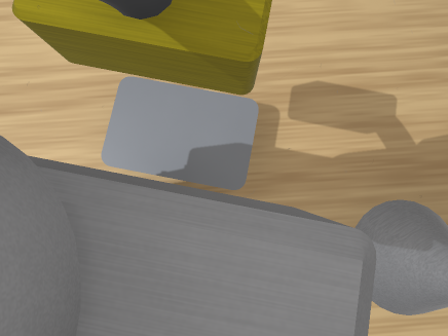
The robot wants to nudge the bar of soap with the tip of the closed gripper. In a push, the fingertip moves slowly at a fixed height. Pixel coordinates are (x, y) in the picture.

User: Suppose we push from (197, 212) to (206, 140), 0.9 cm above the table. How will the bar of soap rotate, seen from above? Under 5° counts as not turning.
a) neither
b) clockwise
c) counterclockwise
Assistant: c
